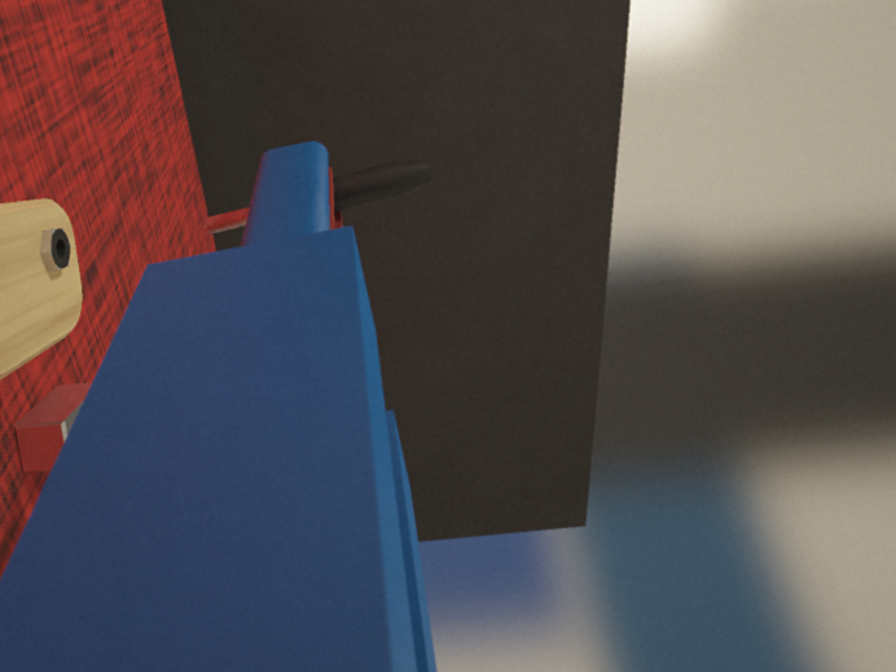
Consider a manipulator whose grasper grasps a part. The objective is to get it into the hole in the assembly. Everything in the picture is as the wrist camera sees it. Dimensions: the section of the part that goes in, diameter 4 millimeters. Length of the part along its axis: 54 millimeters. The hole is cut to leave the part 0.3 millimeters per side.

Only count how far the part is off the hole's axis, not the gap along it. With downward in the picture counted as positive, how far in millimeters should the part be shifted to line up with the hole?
+2 mm
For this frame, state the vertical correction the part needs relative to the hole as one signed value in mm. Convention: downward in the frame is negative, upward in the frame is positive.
-2 mm
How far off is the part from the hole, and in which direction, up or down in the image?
2 mm up
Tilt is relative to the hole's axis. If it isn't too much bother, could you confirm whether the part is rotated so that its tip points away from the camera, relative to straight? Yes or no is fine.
Yes
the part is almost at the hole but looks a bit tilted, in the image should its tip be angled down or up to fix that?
its tip should be angled up.
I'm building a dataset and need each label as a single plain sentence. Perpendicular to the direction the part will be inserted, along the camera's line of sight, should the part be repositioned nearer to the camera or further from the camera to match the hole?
It should be repositioned nearer to the camera.
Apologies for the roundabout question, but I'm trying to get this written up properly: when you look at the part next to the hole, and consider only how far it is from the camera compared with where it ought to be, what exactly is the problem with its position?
It's too far from the camera
